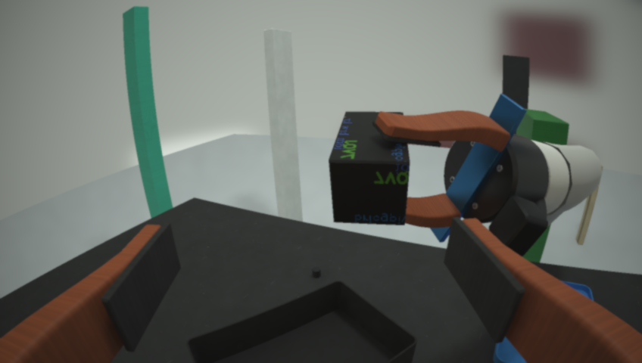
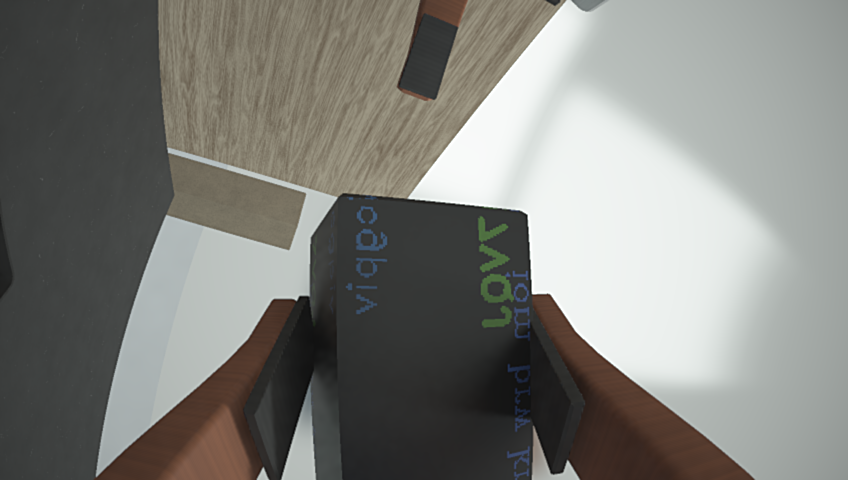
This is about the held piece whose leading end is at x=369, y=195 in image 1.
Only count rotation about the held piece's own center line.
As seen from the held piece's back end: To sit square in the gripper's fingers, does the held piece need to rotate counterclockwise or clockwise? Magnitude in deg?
21 deg counterclockwise
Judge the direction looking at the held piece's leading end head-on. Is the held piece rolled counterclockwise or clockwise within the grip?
Counterclockwise
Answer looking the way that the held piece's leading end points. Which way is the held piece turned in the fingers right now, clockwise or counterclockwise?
Clockwise
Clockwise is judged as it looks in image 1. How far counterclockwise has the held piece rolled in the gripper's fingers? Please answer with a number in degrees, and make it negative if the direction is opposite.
21
